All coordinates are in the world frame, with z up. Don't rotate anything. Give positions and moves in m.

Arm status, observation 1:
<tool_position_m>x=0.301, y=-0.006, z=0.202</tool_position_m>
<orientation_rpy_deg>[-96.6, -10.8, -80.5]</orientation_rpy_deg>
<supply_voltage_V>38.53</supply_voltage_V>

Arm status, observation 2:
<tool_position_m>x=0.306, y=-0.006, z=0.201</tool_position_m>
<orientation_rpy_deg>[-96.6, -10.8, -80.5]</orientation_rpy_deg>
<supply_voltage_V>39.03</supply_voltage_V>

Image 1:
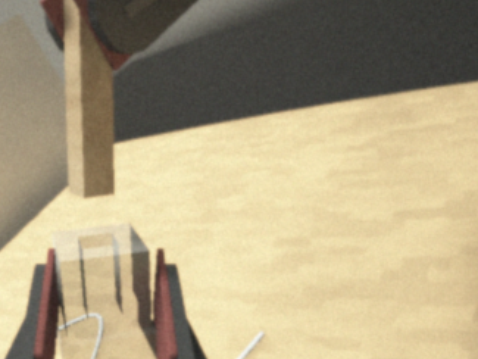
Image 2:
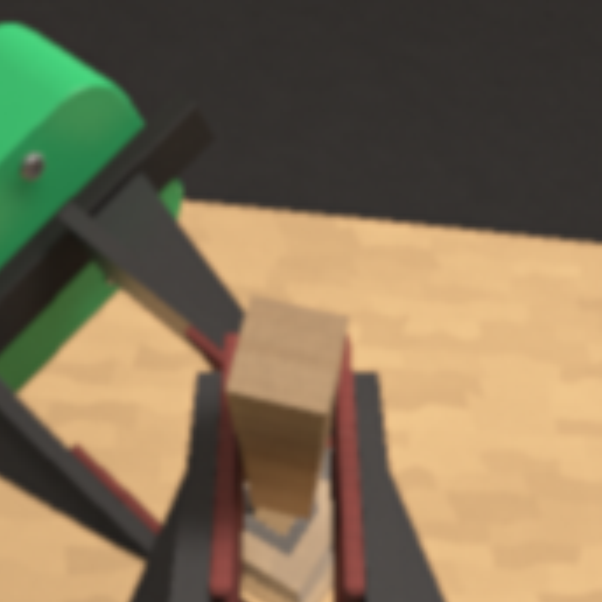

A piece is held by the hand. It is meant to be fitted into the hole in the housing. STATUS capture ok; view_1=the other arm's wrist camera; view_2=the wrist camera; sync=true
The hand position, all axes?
x=0.306, y=-0.006, z=0.201
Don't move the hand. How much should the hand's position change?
x=0.000, y=0.000, z=0.000
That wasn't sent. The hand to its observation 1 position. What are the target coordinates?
x=0.301, y=-0.006, z=0.202
